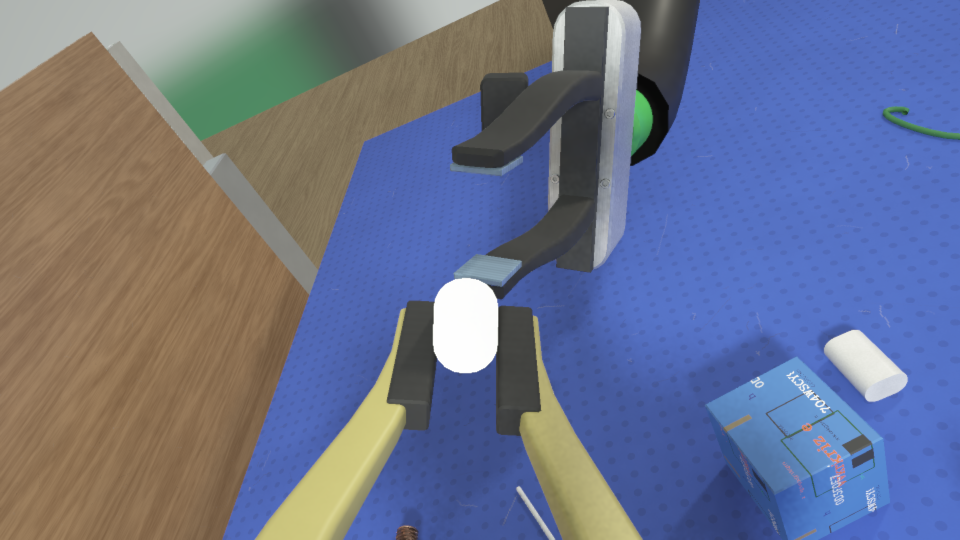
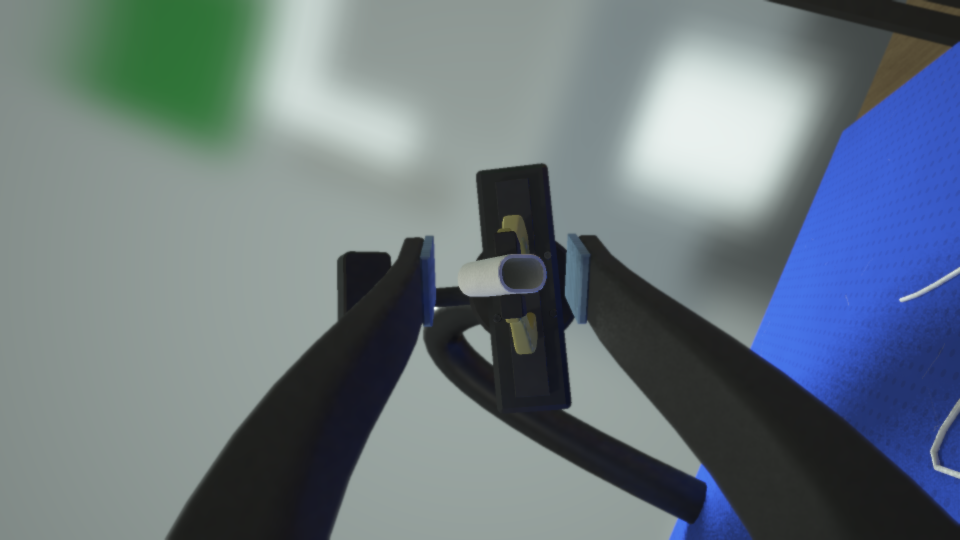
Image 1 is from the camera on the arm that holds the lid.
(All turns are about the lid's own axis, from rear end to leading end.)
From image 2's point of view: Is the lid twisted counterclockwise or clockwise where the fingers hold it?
Clockwise
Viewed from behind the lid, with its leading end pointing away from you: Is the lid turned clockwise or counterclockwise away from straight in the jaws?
Counterclockwise
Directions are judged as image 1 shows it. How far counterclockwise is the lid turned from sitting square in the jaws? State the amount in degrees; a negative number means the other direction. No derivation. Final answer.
+2
